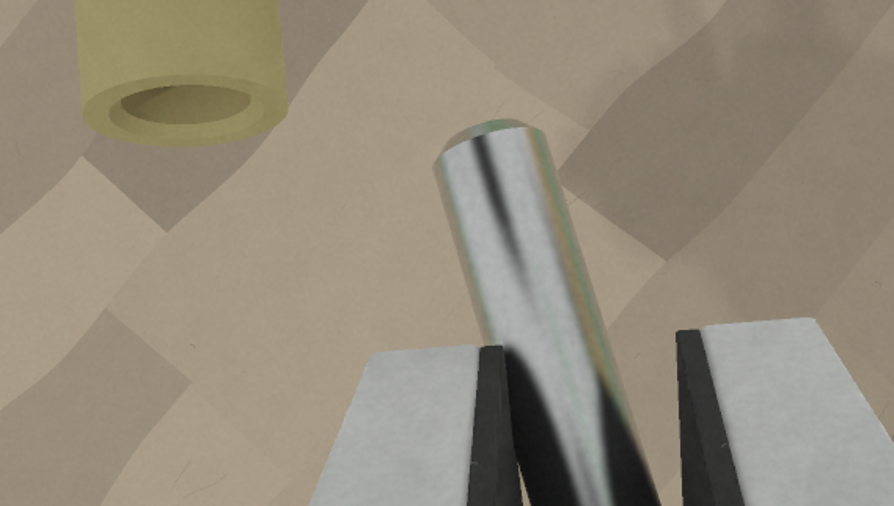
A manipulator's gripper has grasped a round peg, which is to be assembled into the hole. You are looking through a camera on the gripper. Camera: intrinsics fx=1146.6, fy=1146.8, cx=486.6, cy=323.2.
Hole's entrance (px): (187, 113)
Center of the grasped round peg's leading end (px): (484, 136)
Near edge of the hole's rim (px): (176, 90)
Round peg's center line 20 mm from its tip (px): (554, 369)
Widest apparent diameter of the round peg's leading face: 82 px
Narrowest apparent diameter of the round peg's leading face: 27 px
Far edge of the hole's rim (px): (197, 134)
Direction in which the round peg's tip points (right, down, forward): [-0.28, -0.94, 0.18]
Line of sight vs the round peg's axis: 71 deg
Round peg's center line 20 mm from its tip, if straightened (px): (514, 377)
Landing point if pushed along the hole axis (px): (477, 83)

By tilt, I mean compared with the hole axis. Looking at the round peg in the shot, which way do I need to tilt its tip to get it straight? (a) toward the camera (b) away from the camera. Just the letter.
a

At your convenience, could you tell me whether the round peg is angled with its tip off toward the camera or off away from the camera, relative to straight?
Away

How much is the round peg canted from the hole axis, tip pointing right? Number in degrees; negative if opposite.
-9

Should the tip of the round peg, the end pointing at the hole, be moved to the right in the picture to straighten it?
Yes
